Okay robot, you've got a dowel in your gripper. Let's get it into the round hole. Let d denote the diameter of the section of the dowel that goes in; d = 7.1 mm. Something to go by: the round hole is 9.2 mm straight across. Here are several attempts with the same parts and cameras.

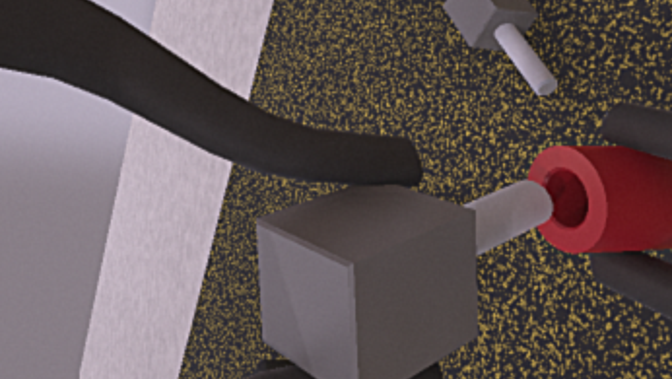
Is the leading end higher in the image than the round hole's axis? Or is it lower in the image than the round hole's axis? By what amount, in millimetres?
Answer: 0.2 mm lower
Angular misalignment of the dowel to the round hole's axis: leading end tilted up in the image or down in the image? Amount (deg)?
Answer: 14° up

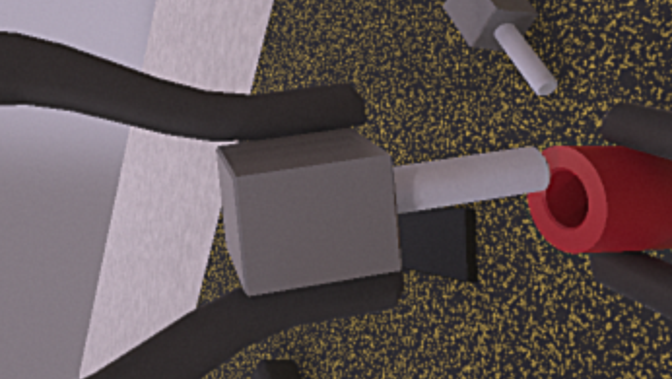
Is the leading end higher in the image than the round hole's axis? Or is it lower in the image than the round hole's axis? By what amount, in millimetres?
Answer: 4.9 mm higher
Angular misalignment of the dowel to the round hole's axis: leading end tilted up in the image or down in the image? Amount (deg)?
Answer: 8° up

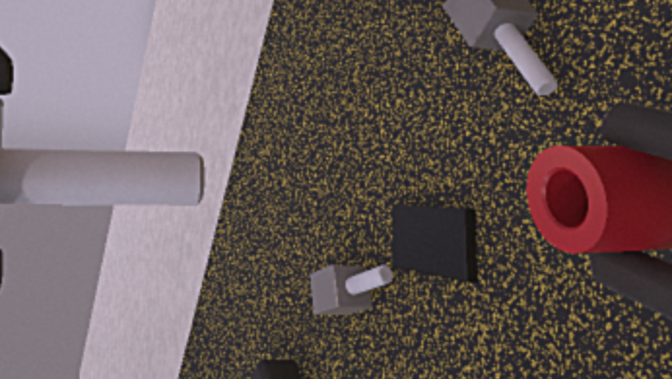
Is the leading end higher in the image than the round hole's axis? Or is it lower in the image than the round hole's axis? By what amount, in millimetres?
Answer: 3.5 mm higher
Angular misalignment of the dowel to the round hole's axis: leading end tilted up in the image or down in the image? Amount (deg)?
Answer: 1° down

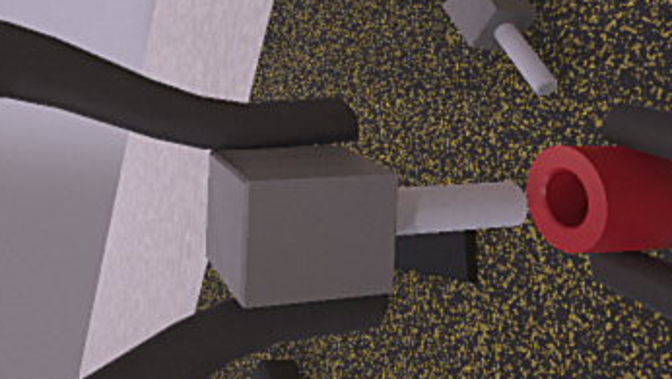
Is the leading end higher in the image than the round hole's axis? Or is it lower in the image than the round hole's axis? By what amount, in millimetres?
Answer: 0.6 mm lower
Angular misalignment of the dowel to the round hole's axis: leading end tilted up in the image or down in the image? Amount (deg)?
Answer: 2° up

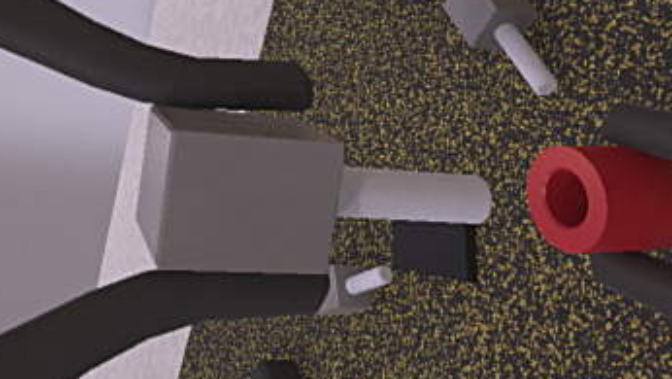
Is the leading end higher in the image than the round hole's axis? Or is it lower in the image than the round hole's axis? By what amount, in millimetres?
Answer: 0.1 mm higher
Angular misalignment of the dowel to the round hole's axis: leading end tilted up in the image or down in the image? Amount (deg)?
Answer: 4° down

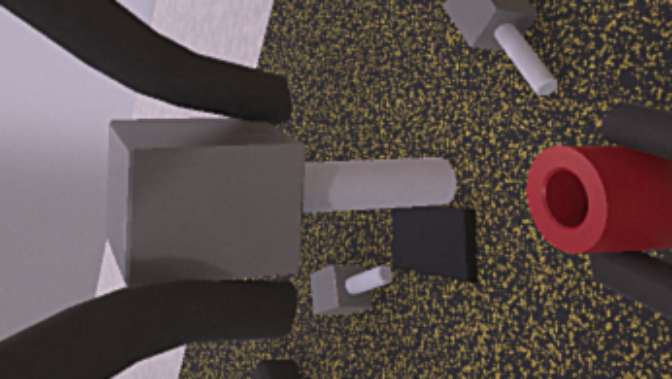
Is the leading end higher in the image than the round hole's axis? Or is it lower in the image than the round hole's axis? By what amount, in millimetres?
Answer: 3.0 mm higher
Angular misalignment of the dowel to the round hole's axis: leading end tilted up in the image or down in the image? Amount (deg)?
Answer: 2° up
